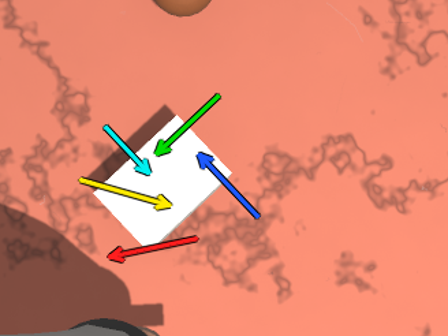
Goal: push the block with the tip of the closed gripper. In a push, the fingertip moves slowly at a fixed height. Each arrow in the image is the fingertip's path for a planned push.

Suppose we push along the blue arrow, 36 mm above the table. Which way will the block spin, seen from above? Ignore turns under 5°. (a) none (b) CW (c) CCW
c
